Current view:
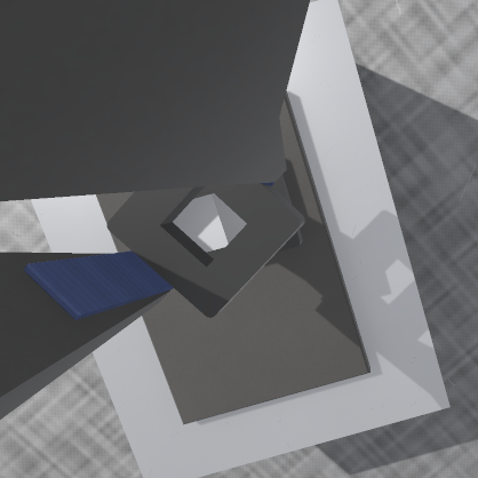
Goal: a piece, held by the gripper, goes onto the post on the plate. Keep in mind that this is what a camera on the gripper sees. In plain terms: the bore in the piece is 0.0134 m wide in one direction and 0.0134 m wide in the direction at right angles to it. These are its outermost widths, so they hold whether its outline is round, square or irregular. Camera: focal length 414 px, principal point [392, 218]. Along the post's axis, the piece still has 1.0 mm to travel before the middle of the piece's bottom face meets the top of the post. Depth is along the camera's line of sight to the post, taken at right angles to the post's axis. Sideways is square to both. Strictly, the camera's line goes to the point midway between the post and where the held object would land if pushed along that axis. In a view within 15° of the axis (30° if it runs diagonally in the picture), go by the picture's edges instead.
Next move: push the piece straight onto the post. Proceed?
Not yet. Tilt the piece's rear end 2° toward the camera, pivoting on its leading end. Roll it 31° clockwise, as seen from its rear end. Move the piece 5.2 mm away from the camera. Then guide it straight on.
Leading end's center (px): [213, 221]
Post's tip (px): [194, 227]
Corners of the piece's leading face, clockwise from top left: [206, 125], [308, 219], [220, 312], [119, 222]
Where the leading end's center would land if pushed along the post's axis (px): [215, 220]
